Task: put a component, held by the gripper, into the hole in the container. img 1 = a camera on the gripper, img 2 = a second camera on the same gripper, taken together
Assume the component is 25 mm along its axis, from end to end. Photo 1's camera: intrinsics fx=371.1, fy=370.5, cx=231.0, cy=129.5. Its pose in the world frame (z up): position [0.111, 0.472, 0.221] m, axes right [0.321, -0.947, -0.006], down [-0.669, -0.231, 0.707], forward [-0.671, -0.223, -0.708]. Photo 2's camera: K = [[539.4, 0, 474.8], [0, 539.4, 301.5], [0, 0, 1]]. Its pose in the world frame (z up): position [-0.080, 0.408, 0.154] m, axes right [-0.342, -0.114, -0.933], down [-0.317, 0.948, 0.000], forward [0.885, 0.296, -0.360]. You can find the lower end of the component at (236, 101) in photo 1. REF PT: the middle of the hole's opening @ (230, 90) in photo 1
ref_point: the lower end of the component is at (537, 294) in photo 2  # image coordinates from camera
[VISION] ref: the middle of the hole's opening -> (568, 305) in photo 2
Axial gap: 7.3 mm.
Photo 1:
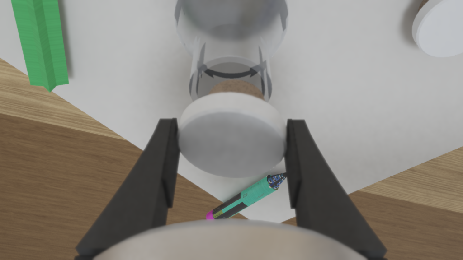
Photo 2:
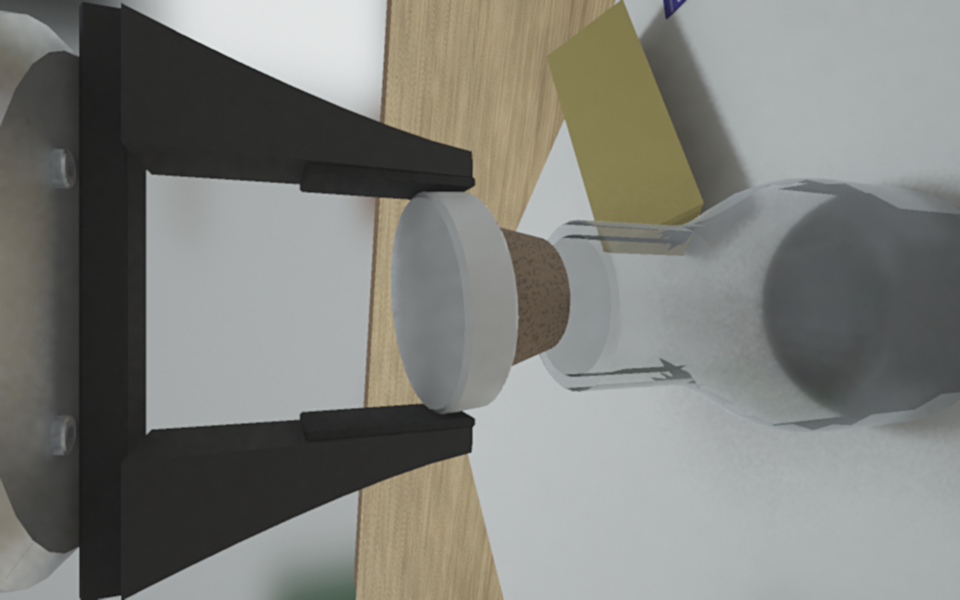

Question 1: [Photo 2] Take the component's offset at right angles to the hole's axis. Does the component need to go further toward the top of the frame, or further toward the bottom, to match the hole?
Further toward the bottom

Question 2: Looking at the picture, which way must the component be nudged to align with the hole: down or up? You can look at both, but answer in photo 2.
Down

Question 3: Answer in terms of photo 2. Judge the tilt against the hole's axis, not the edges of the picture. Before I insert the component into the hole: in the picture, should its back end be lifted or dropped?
Lifted

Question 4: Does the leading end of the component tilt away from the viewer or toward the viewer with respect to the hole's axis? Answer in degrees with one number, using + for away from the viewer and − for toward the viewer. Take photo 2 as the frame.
4

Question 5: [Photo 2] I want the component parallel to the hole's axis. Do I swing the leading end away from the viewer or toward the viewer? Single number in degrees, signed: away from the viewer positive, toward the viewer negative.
-4

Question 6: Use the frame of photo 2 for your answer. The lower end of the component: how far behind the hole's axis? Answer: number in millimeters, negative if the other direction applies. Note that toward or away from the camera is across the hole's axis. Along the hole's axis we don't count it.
1
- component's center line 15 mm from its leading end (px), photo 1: (233, 127)
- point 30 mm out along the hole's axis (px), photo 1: (229, 141)
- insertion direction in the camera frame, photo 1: [0.01, -0.71, 0.71]
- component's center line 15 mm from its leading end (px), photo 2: (471, 299)
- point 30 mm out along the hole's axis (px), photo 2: (433, 306)
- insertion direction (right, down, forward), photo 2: [0.93, 0.00, 0.36]
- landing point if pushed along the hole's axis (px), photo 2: (567, 294)
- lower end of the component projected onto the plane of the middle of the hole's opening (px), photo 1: (236, 90)
